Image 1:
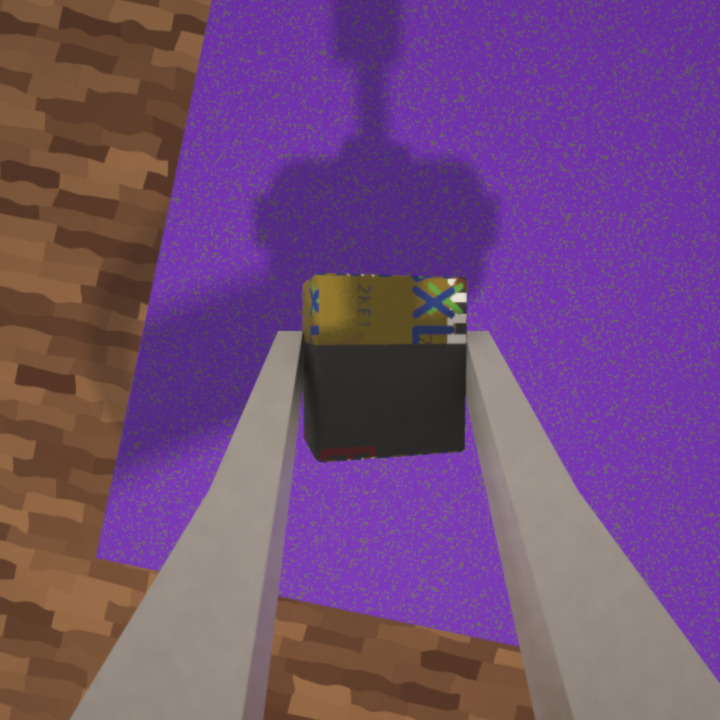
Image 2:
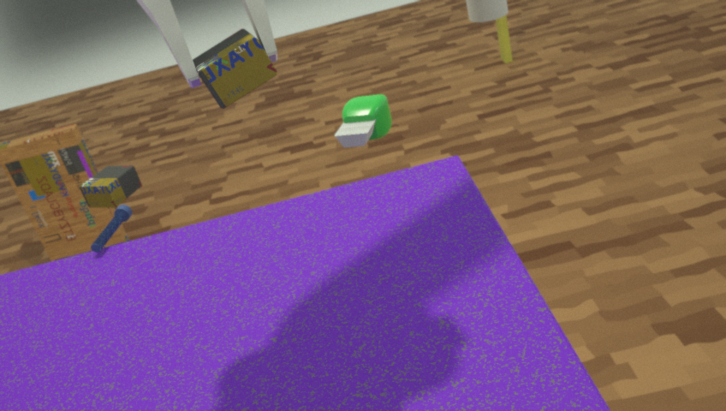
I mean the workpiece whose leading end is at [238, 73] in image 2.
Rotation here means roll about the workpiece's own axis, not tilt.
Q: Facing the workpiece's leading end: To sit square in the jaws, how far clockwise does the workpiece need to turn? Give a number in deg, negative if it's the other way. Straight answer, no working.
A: 14
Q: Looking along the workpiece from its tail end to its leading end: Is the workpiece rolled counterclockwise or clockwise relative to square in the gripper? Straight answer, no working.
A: clockwise
